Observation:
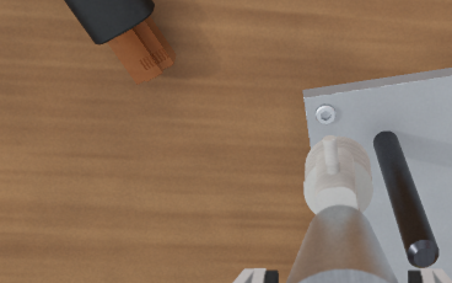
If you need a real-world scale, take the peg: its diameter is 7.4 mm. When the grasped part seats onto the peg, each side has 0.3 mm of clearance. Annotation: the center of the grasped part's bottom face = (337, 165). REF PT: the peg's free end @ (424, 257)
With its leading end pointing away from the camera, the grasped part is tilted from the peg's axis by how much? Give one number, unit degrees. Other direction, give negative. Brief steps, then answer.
If it were straight, the grasped part would be seen about 30° from end-on
It's seen about 26° from end-on
Its tail end leans 30 - 26 = 4° nearer to the camera, so its leading end points further from the camera
Answer: 4
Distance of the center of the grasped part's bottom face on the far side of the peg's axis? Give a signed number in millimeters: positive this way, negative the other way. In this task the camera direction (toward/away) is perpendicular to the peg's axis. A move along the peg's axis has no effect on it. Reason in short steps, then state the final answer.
Leading end at (337, 165), peg at (424, 257)
Gap along the axis ≈ 6.4 mm
Pushed straight on, it lands at (334, 150)
Its miss has a component of 127.6 px nearer to the camera
Scale that way ≈ 4.01 px/mm
Offset = 127.6 / 4.01 = 31.8 mm
Answer: -31.8
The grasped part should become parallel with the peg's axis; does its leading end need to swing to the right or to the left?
left
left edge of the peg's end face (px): (414, 260)
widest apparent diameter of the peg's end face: 22 px
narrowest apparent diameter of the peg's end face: 18 px
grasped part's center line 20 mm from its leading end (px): (339, 216)
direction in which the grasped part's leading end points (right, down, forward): [-0.02, -0.23, 0.97]
